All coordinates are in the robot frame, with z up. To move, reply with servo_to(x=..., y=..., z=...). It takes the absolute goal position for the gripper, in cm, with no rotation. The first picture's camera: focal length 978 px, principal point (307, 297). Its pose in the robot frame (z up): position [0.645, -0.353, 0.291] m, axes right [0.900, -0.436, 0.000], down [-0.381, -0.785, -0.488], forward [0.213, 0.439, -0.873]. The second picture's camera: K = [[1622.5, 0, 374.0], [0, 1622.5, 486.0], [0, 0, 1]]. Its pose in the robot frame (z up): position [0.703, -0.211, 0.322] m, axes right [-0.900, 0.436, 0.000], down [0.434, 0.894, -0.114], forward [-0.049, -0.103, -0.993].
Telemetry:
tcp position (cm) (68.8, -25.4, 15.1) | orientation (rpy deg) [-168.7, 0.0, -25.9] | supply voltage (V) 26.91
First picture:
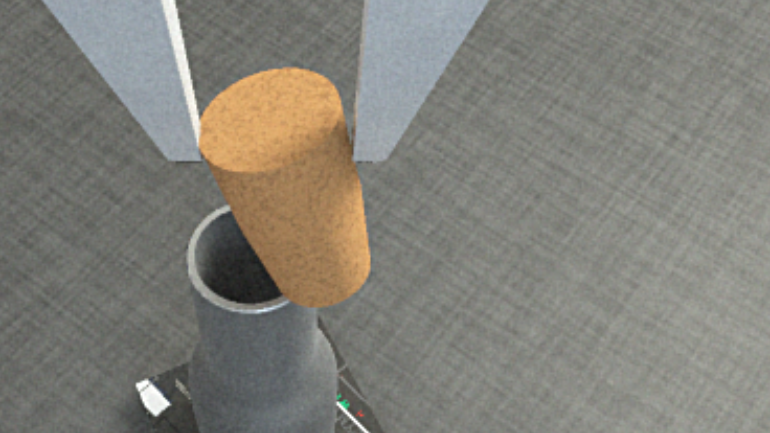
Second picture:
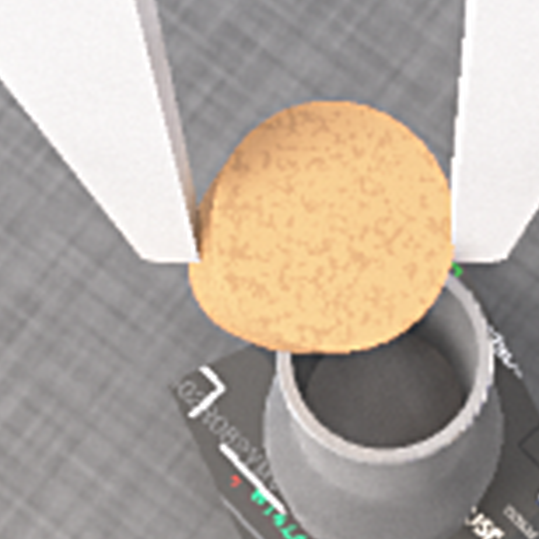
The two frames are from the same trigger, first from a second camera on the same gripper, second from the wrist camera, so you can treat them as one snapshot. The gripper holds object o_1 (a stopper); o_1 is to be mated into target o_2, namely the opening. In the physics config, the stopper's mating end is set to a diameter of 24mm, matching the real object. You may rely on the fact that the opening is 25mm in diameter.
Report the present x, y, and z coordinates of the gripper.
(68.8, -25.4, 15.1)
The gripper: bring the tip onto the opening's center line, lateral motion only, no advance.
servo_to(x=67.9, y=-23.9, z=15.1)
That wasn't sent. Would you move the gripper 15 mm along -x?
servo_to(x=67.3, y=-25.4, z=15.1)
